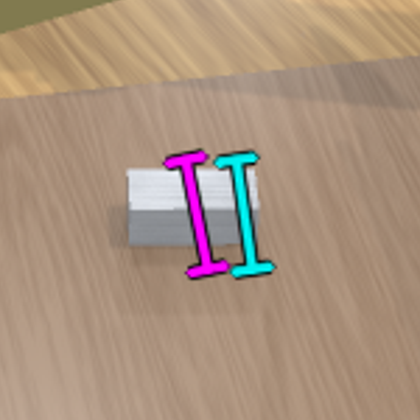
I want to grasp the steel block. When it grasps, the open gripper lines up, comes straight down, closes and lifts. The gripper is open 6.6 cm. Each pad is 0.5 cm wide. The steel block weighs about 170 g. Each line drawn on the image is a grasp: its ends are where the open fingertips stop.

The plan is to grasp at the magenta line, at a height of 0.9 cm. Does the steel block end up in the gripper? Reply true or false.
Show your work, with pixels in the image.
Open fingertips: (185, 159) and (207, 269)
Way in: clear.
The fingers overlap it by 0.9 cm from their tips.
Width at the pads: 2.4 cm
Once gripped, the pads press on it head-on.
Weight: about 170 g
Center of mass: (192, 206), 0.1 cm horizontally from the middle of where it's gripped
The pads can hold that.
Answer: true
